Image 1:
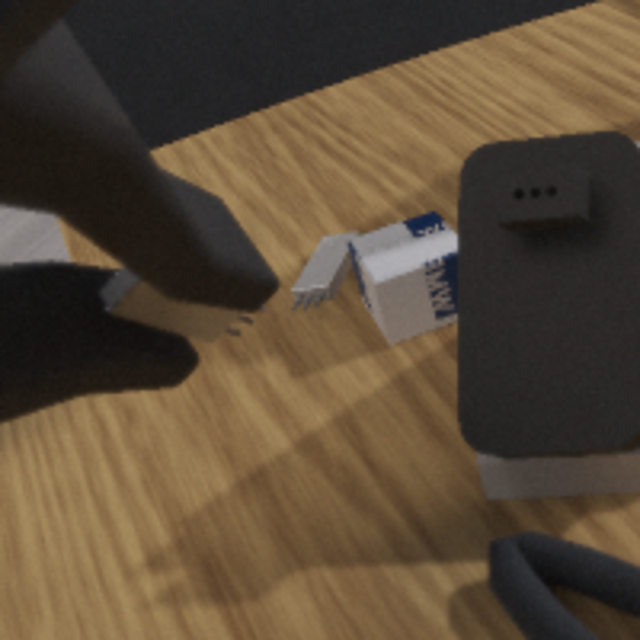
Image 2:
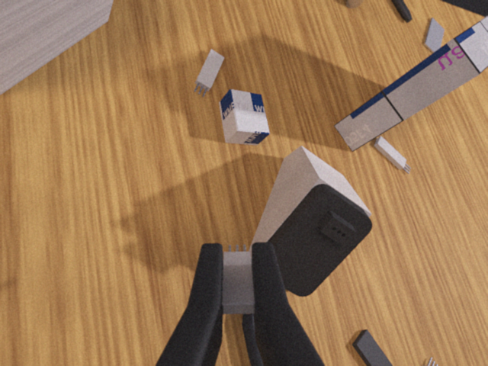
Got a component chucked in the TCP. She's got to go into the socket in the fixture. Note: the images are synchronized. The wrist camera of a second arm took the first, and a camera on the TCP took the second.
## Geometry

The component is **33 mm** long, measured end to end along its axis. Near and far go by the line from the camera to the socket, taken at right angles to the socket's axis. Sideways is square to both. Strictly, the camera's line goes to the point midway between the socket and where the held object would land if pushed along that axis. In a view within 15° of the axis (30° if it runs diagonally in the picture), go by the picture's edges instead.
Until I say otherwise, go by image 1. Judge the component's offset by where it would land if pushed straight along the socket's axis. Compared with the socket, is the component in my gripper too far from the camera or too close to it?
It's too far from the camera.
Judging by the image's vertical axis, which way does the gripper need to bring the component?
Up
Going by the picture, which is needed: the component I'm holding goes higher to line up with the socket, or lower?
higher
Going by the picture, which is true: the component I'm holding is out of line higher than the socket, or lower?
lower
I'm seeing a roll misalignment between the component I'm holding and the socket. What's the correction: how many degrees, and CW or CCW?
36° CW
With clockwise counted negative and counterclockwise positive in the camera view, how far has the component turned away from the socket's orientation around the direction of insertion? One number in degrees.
+36°
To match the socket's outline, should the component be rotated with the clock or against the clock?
with
